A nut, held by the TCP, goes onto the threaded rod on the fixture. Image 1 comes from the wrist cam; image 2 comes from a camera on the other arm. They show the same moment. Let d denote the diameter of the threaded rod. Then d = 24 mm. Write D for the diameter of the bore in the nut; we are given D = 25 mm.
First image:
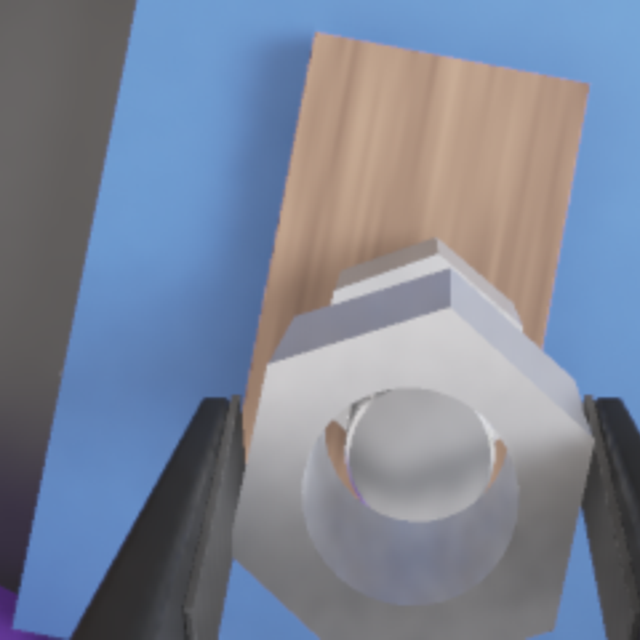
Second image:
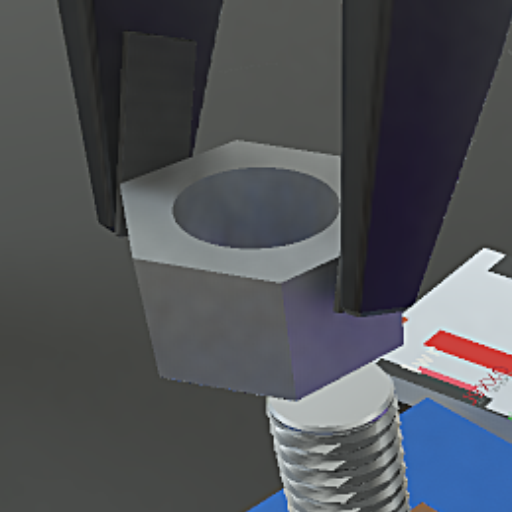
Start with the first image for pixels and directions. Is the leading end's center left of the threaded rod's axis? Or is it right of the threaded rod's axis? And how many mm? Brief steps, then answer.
Leading end at (416, 428), threaded rod at (419, 455)
Gap along the axis ≈ 20.1 mm
Pushed straight on, it lands at (416, 381)
Its miss has a component of 2.7 px left
Scale that way ≈ 6.5 px/mm
Offset = 2.7 / 6.5 = 0.4 mm
Answer: left, 0.4 mm

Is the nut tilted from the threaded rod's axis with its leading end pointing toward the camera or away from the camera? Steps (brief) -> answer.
Leading end at (416, 428)
20 mm back along its center line: (410, 495)
If it were straight, that would be at (417, 490)
The difference has a component of 4.8 px away from the camera
At about 8.83 px/mm, that's 4.8 / 8.83 = 0.5 mm
Its tail end leans asin(0.5 / 20) = 1° that way, so its leading end points toward the camera
Answer: toward

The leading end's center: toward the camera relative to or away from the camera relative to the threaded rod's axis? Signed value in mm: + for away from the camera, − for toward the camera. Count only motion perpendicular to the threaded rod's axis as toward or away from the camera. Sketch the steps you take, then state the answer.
The first image: leading end at (416, 428), threaded rod at (419, 455)
The second image: leading end at (273, 323), threaded rod at (330, 390)
Let g be the gap along the axis, d the offset away from the first image's camera, and s the offset to the right in the first image
s ≈ -0.4 mm
In the first image it looks -3.4 mm out along the axis: 0.35 g + 0.94 d = -3.4
In the second image it looks 11.6 mm out along the axis: 0.82 g + 0.42 d + 0.38 s = 11.6
Solving: g = 20.0 mm, d = -11.1 mm
Answer: -11.1

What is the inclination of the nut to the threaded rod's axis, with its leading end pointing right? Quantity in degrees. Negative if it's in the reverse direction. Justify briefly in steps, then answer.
Leading end at (416, 428)
20 mm back along its center line: (410, 495)
If it were straight, that would be at (417, 490)
The difference has a component of 7.3 px left
At about 8.68 px/mm, that's 7.3 / 8.68 = 0.8 mm
Its tail end leans asin(0.8 / 20) = 2° that way, so its leading end points right
Answer: 2

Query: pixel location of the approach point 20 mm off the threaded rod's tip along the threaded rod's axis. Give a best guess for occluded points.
(421, 512)

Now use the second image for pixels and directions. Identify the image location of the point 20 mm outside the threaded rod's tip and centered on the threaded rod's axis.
(313, 291)

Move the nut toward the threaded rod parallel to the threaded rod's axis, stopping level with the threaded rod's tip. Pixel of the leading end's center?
(293, 423)
